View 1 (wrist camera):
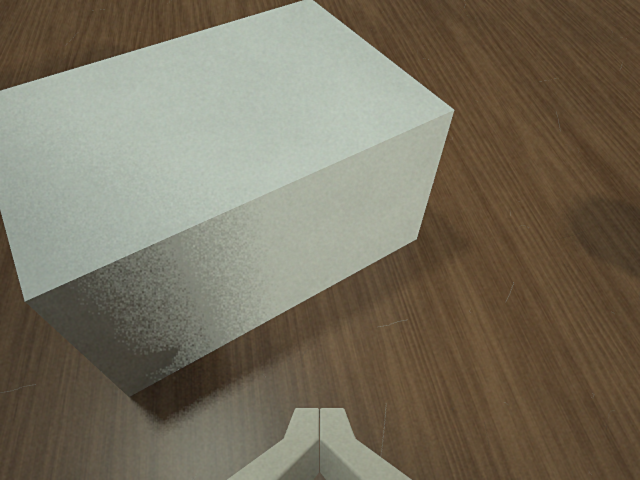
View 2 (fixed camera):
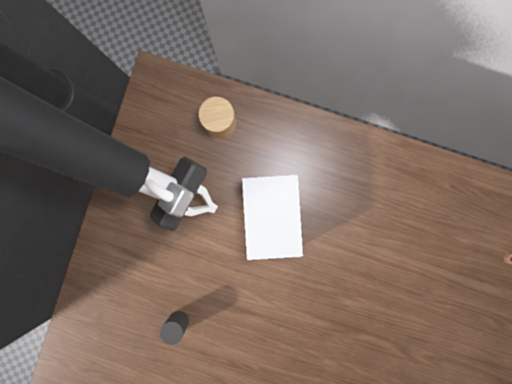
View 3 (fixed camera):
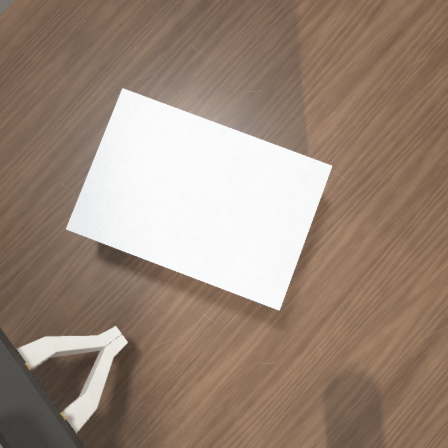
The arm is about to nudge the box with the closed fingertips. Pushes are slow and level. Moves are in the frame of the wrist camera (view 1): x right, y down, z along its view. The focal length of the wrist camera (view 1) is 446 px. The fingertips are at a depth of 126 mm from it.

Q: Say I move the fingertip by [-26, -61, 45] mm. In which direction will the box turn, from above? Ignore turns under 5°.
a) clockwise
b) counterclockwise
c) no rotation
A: c

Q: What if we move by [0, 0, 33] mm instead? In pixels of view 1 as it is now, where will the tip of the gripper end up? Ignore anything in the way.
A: [319, 386]
